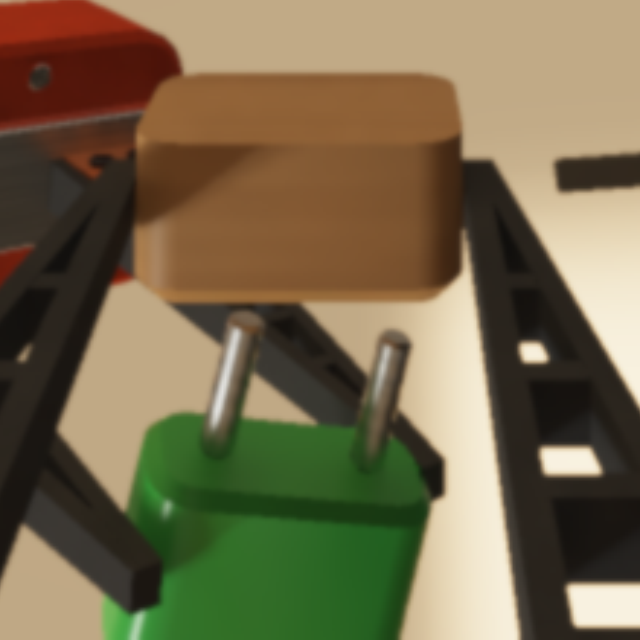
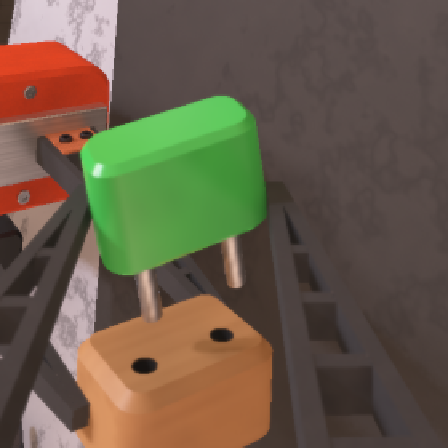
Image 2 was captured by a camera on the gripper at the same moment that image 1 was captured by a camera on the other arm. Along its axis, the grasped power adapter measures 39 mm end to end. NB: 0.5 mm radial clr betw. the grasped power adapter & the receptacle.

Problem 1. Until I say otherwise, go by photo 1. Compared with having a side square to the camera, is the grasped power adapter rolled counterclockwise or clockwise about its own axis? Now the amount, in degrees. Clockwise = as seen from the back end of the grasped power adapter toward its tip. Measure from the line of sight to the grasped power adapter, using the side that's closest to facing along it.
clockwise, 19°

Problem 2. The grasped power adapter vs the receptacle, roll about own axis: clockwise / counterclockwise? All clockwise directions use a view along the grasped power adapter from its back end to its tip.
clockwise

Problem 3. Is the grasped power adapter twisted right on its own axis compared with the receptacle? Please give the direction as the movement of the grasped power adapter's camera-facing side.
yes

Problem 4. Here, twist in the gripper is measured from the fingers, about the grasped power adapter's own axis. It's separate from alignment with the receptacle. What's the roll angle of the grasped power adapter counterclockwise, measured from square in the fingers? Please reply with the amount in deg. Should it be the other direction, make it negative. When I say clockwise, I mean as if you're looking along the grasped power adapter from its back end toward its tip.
21

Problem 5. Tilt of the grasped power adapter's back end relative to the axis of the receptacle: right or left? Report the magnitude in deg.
left, 14°

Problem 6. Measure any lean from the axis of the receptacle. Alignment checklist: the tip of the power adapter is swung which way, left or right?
right
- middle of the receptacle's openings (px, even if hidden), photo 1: (300, 246)
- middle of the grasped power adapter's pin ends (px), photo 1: (323, 327)
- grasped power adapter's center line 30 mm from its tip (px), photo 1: (263, 572)
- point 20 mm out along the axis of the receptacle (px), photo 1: (299, 415)
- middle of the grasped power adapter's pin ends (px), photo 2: (195, 299)
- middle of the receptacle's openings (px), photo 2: (184, 349)
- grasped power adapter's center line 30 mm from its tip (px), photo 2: (174, 170)
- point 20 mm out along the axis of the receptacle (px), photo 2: (187, 253)
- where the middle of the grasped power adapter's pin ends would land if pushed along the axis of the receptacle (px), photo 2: (194, 343)
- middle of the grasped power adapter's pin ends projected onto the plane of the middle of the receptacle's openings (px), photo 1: (323, 248)

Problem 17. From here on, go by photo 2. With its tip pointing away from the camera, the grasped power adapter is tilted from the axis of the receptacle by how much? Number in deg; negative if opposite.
10

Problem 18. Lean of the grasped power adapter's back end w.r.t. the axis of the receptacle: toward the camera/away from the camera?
toward

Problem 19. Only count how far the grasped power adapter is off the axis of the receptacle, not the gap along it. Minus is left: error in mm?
2.0 mm

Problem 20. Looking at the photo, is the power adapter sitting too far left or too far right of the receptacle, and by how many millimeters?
Too far right, 2.0 mm
